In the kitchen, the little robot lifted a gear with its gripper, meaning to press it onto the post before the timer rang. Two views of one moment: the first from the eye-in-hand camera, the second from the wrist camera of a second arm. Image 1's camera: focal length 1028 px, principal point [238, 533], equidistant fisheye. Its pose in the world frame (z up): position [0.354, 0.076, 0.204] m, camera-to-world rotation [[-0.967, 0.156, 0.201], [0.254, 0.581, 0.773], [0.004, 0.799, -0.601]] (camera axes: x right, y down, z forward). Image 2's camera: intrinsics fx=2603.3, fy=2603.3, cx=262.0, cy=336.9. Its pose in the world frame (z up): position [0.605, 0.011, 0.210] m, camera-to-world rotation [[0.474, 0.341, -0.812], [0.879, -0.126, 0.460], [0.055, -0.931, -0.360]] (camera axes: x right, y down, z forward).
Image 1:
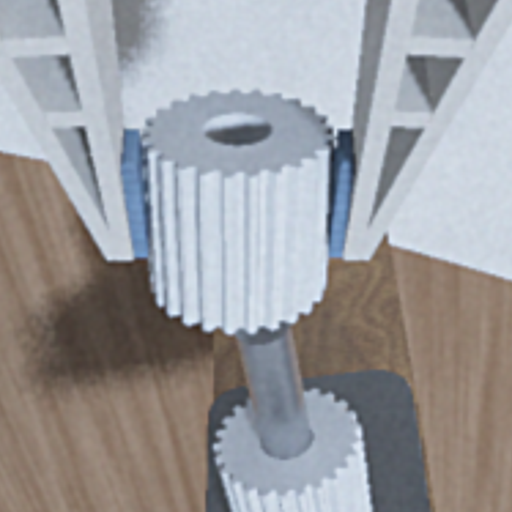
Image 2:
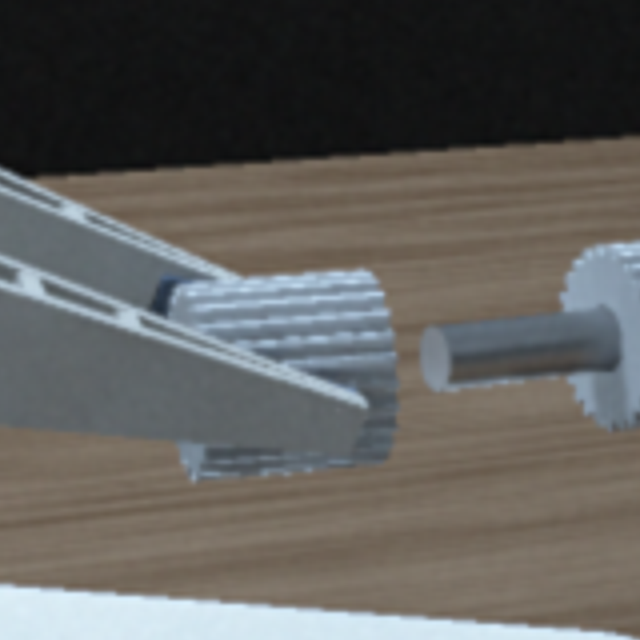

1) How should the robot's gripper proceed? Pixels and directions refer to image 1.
Tilt the gear's back end 10.5° left, pivoting on its leading end. Shift the gear 1.7 mm right. Then slide it straight on.
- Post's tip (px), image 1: [262, 325]
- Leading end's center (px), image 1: [237, 278]
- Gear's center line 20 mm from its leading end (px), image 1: [237, 139]
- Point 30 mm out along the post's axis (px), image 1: [218, 132]
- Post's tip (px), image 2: [434, 358]
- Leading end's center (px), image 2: [371, 367]
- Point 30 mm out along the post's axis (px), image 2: [191, 386]
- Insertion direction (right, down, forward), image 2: [0.91, -0.10, 0.40]
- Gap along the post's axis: 8.8 mm
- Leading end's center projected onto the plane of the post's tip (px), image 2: [441, 359]
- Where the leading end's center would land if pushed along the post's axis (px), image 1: [249, 330]
